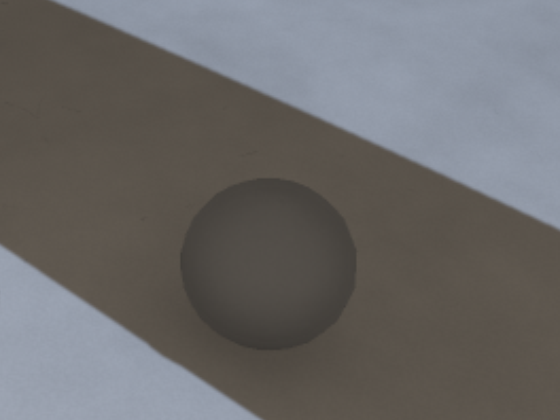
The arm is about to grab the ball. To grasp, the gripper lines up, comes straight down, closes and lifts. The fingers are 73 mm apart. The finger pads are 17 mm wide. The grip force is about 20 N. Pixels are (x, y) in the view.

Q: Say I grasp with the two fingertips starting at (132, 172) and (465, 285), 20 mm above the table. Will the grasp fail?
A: No
